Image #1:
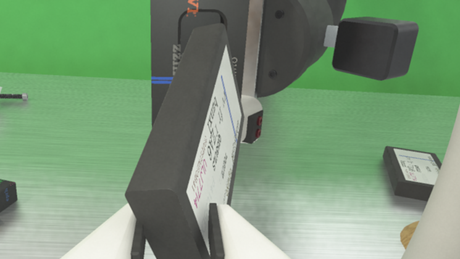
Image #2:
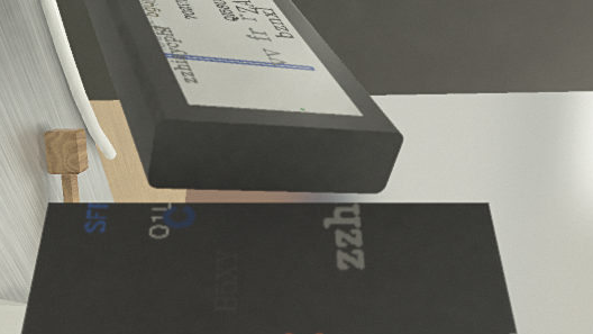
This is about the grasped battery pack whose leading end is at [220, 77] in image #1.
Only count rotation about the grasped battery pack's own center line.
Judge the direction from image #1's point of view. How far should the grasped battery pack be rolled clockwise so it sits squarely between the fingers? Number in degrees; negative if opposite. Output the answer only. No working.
17

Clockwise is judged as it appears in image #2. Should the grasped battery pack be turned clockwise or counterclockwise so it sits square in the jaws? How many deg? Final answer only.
Counterclockwise, 17°

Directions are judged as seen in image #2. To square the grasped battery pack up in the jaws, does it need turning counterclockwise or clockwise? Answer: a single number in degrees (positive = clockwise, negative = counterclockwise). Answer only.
-17

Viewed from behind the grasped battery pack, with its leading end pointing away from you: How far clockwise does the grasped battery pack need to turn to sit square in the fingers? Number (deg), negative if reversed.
17
